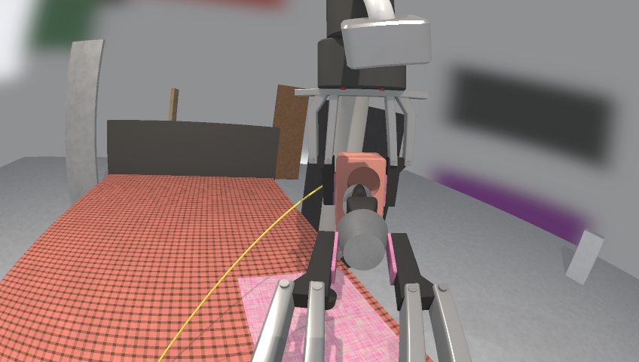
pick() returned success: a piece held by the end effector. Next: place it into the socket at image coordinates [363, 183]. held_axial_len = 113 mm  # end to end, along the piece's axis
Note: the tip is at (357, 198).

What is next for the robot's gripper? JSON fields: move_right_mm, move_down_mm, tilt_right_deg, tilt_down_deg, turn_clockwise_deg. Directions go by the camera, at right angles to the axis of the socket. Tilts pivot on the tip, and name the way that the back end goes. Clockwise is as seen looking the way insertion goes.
{"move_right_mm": 5.2, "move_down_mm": -14.5, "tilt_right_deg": 0, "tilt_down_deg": 1, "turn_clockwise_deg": 0}
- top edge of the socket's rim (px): (364, 166)
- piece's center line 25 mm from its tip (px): (358, 205)
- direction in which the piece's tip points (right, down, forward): [0.11, -0.19, 0.97]
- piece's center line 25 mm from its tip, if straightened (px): (358, 206)
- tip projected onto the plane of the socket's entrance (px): (357, 197)
